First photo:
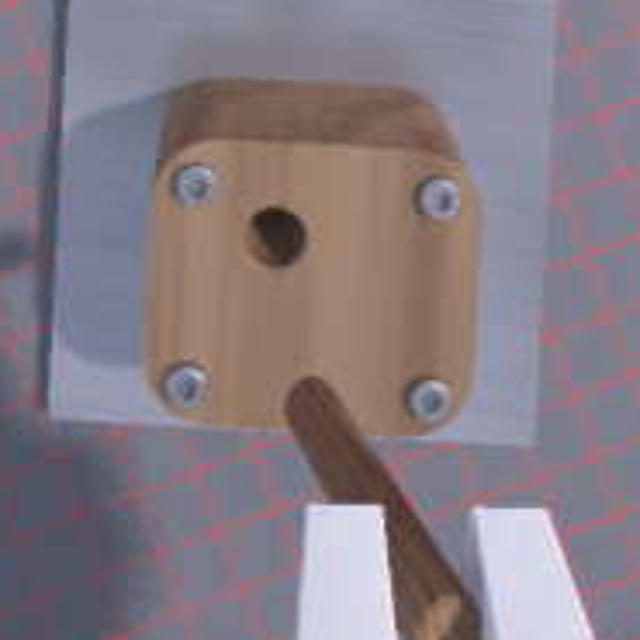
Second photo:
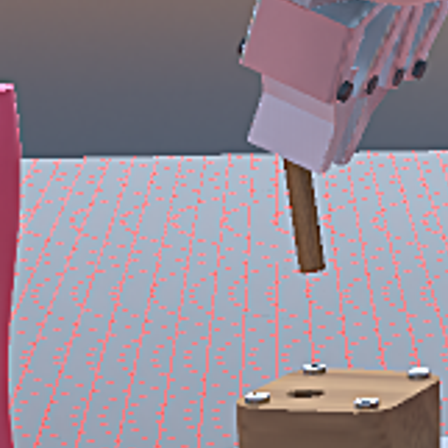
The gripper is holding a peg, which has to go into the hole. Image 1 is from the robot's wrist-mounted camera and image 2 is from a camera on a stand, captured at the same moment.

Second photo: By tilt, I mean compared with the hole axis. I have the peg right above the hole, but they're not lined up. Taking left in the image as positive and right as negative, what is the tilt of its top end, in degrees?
6°
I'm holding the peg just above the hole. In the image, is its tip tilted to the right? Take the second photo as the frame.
Yes
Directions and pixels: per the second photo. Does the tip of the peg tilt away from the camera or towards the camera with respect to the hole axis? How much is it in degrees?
15° towards
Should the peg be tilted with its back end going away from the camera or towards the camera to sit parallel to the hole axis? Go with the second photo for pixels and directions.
towards
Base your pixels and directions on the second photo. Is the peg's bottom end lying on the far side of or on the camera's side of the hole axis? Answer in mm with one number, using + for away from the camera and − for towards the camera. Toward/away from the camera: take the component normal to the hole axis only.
2
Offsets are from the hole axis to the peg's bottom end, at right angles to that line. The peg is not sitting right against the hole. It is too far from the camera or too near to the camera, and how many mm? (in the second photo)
Too far from the camera, by 2 mm.
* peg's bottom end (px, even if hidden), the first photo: [309, 405]
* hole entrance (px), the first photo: [274, 240]
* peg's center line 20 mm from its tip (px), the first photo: [376, 516]
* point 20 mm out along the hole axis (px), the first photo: [283, 342]
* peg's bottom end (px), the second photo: [312, 271]
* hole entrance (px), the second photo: [305, 393]
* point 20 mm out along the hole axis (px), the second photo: [303, 306]
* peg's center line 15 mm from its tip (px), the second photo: [303, 205]
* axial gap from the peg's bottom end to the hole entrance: 27 mm
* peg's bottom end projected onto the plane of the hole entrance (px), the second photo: [316, 391]
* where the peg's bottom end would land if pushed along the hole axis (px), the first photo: [292, 252]
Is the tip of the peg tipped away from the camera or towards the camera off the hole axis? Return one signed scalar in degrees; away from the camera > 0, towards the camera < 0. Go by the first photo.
10
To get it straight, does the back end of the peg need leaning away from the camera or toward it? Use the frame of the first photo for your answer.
Away from the camera
